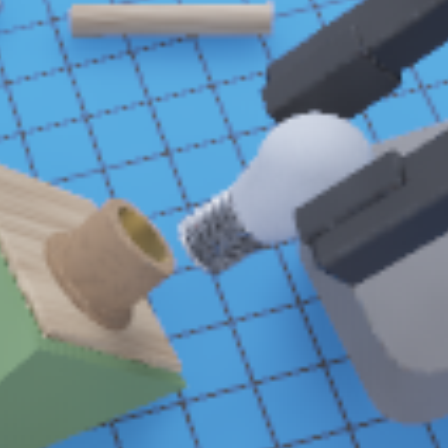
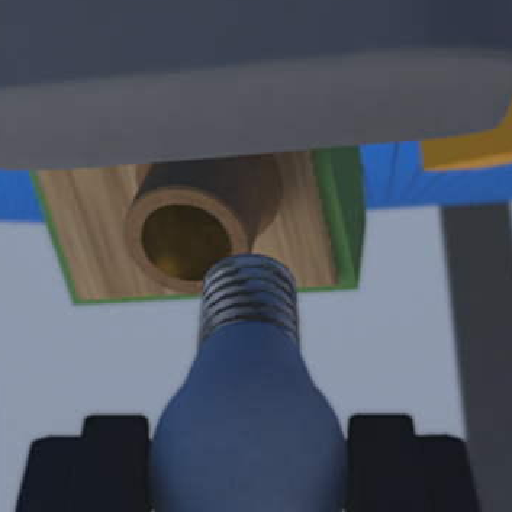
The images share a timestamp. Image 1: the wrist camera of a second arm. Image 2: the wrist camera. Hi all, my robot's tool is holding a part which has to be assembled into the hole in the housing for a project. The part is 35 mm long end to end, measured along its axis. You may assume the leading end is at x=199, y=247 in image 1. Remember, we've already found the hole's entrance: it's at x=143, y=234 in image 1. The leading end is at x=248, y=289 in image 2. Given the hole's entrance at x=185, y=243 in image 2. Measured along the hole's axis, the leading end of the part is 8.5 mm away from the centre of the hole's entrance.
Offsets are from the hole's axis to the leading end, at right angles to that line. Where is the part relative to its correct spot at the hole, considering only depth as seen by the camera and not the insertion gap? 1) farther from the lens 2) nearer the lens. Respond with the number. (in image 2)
2
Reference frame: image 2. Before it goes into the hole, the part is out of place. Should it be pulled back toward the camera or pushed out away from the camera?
Pushed out
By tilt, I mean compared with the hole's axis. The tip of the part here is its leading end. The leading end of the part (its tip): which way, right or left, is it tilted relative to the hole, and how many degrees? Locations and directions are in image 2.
Left, 10.6°
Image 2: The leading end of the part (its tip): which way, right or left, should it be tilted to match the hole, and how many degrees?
Right, 10.6°
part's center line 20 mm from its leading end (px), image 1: x=291, y=188
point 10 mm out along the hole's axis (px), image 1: x=184, y=199
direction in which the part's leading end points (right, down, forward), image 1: [-0.73, 0.46, 0.51]
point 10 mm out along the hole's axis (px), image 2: x=166, y=294
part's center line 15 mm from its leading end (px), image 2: x=248, y=387
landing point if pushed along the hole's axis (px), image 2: x=261, y=245
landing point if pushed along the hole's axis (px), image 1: x=163, y=277
